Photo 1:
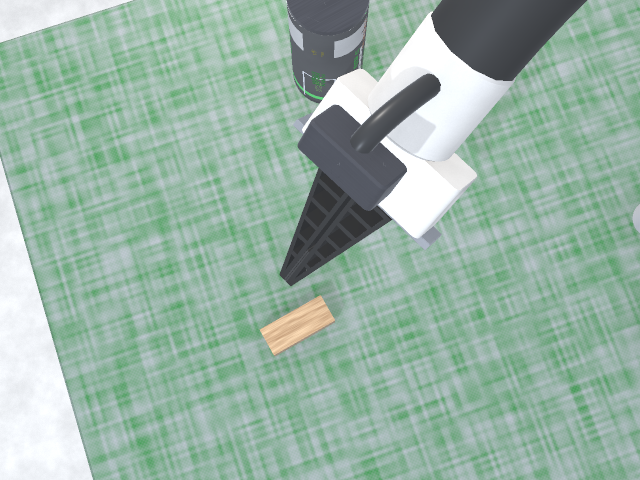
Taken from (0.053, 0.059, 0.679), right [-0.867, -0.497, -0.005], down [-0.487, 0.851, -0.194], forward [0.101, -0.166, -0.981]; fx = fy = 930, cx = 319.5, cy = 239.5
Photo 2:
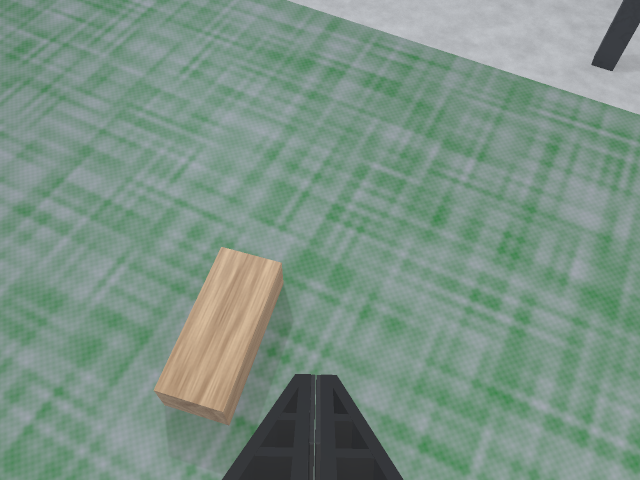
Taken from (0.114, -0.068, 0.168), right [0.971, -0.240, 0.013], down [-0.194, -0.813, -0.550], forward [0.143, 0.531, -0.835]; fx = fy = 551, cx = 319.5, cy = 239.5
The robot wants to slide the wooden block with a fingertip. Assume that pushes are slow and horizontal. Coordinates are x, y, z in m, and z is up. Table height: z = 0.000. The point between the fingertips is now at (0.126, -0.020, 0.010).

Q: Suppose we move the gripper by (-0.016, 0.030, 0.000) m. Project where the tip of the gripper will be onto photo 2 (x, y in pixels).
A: (241, 316)

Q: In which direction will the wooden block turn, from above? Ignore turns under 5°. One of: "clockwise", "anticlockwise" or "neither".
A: anticlockwise
